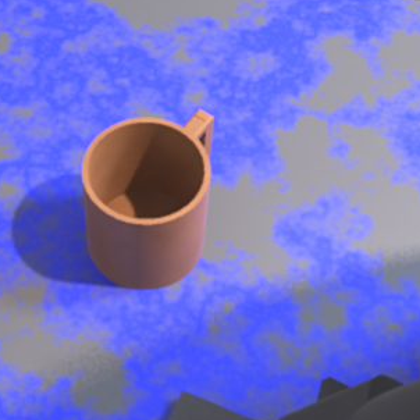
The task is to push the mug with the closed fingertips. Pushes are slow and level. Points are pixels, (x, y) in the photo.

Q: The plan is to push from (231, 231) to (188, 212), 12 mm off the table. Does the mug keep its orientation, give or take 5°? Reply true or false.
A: false
